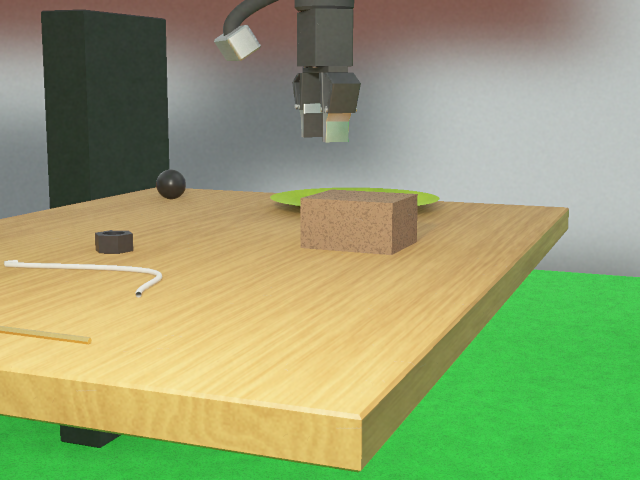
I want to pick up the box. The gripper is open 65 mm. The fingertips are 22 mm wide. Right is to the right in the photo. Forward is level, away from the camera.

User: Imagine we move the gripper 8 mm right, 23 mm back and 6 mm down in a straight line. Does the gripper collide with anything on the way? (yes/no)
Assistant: no
